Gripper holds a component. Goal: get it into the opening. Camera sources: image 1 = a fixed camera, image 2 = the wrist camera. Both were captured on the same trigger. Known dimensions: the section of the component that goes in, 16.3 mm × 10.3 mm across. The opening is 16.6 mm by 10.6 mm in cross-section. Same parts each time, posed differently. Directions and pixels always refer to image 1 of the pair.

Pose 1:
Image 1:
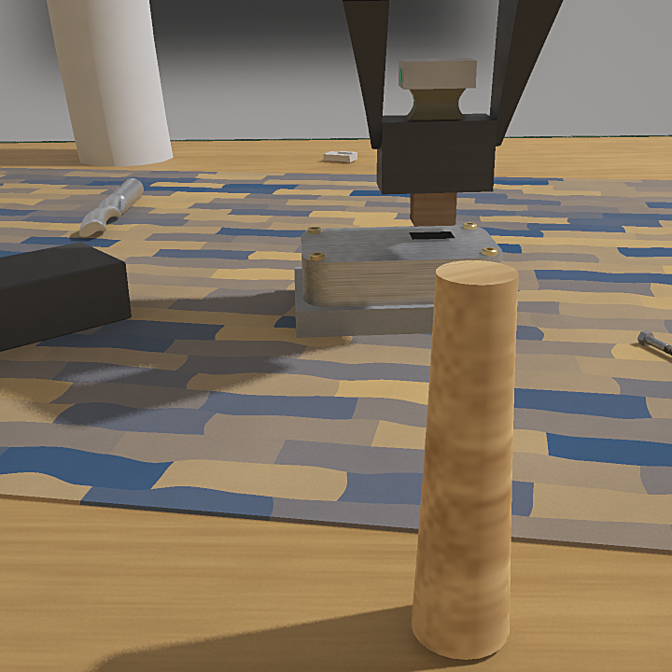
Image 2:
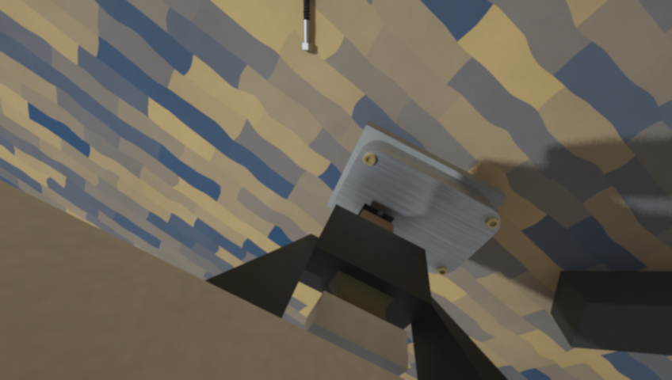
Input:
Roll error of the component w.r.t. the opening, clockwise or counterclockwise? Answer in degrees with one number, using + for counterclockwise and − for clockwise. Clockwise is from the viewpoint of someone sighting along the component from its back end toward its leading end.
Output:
0.0

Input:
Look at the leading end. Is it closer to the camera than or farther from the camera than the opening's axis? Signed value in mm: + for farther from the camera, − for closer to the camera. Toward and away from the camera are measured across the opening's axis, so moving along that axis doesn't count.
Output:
0.0

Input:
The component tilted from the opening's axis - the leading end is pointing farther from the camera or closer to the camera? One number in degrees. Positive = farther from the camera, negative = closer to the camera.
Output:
0.0

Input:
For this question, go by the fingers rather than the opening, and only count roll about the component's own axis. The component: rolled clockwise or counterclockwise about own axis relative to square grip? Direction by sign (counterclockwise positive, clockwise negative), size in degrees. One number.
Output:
0.0

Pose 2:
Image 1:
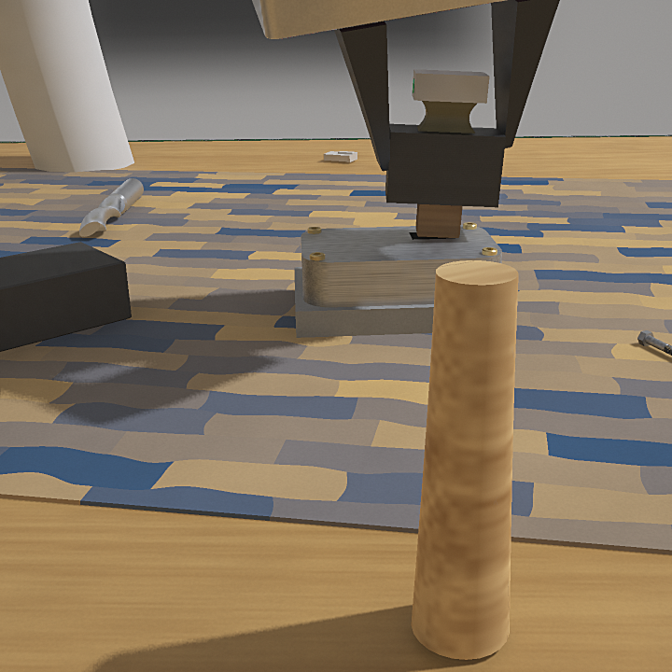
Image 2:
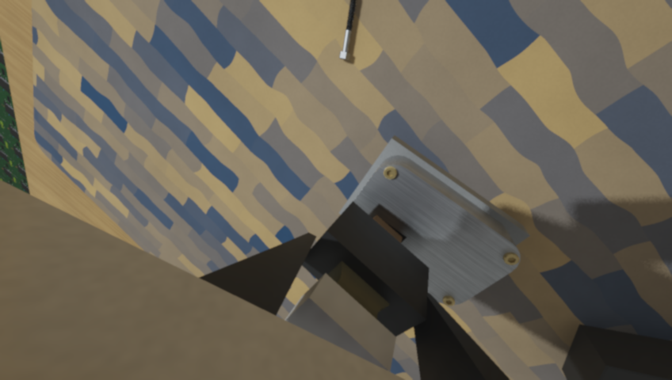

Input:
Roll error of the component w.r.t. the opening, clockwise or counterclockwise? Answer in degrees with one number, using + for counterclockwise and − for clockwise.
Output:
-4.4

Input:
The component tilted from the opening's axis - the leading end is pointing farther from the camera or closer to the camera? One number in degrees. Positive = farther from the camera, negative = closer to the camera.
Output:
0.6

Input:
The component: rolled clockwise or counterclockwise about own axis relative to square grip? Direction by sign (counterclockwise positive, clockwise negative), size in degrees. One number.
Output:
-10.4

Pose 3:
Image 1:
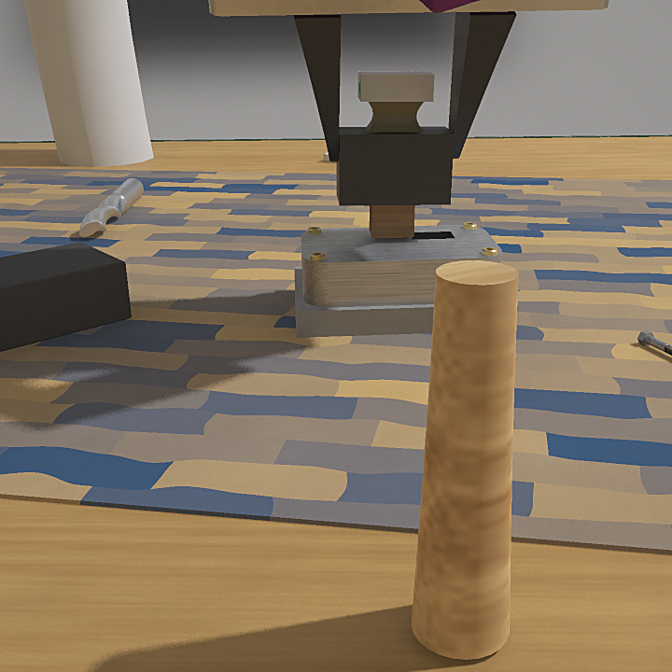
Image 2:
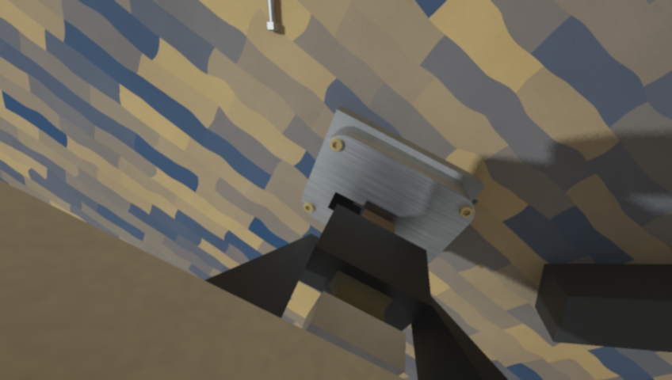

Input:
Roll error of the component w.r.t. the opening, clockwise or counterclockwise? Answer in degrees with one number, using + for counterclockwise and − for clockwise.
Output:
0.0

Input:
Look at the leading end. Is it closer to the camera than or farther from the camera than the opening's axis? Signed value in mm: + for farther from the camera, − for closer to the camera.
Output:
-2.0

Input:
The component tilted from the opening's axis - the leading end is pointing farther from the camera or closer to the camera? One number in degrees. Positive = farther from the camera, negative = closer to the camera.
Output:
-0.1

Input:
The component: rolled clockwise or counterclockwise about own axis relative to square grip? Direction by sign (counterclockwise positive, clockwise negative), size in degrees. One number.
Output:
0.0
